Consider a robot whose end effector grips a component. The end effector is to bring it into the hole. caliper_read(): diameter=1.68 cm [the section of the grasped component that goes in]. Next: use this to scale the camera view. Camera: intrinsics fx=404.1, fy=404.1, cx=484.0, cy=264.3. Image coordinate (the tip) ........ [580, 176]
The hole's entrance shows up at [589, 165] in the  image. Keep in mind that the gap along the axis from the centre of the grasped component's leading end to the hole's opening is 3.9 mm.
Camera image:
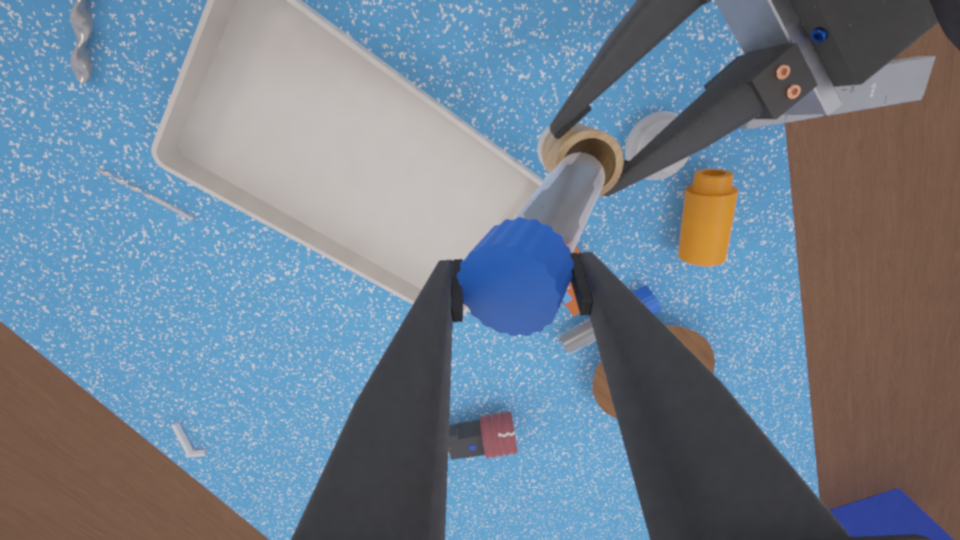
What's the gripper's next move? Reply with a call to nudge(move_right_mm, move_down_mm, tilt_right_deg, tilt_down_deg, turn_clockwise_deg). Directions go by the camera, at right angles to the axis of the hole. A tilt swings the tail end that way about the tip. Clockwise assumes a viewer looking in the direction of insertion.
nudge(3.8, -2.9, 23, -6, 0)
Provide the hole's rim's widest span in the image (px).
57 px
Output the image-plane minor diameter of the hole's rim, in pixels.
51 px
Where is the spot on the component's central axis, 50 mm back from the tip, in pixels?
[541, 237]
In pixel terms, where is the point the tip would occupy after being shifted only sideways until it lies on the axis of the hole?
[592, 168]
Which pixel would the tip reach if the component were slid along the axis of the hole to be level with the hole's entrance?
[577, 174]
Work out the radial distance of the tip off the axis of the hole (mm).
4.8 mm
